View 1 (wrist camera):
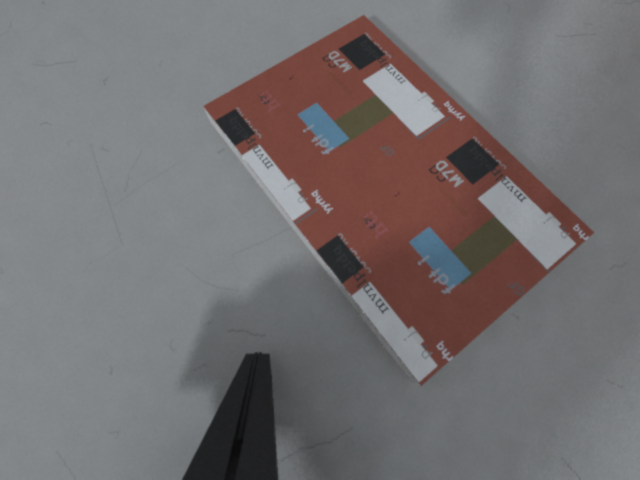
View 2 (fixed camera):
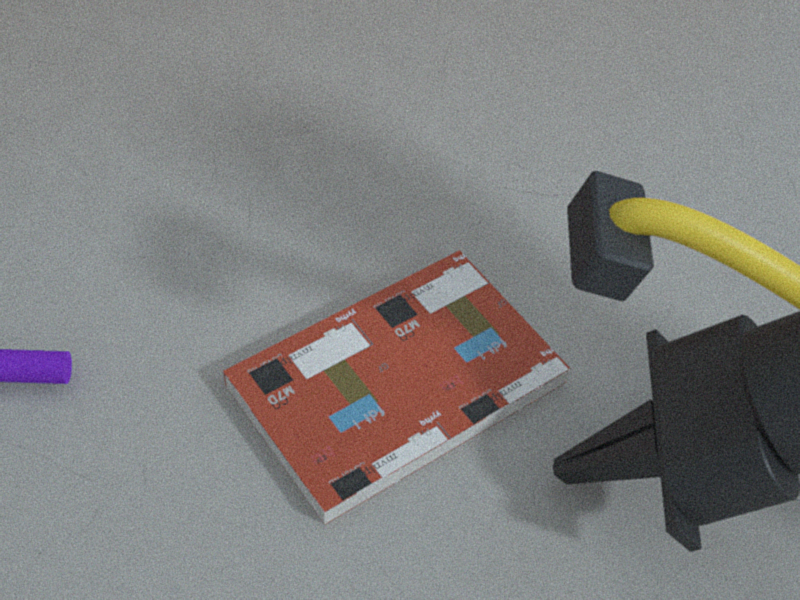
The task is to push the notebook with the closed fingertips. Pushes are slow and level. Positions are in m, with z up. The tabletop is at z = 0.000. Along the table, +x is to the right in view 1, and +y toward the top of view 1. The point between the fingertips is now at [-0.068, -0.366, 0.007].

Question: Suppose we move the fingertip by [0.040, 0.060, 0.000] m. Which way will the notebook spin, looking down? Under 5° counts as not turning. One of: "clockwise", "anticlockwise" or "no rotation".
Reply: no rotation
